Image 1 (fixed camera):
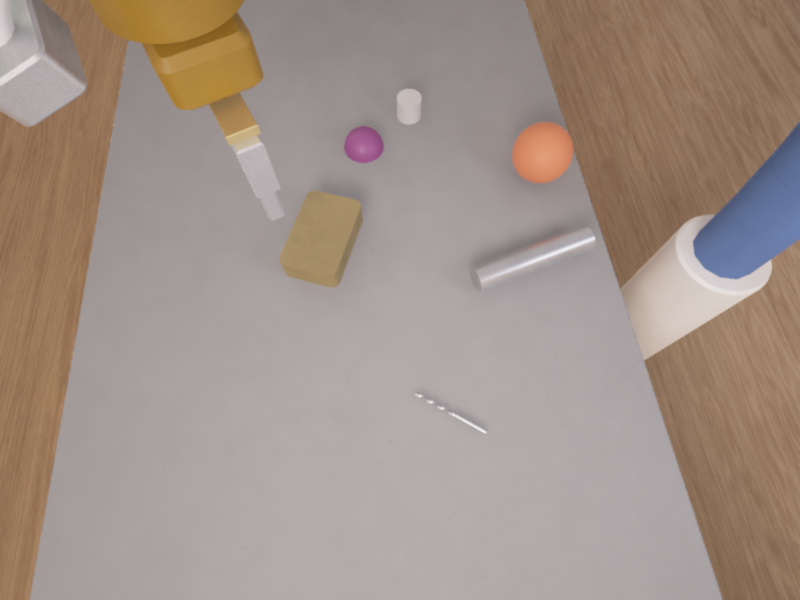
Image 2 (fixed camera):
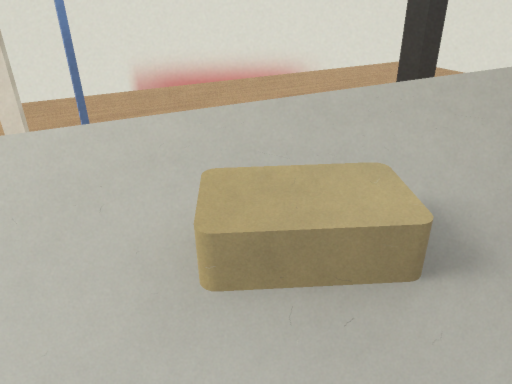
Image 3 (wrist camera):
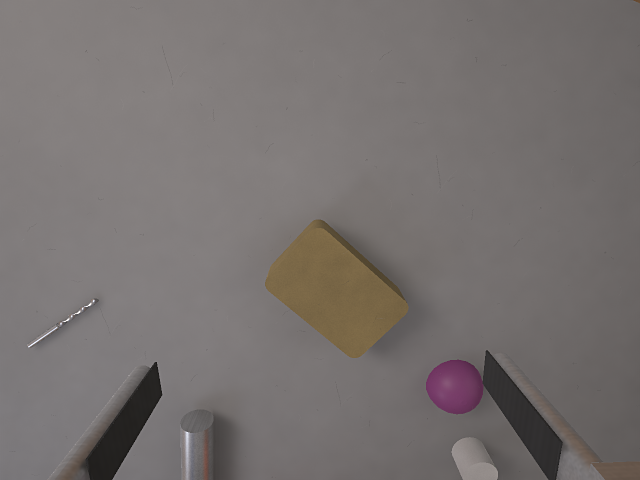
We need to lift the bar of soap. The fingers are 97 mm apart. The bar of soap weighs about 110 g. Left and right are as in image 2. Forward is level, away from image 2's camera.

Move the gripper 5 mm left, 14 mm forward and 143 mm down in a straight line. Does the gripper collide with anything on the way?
No.
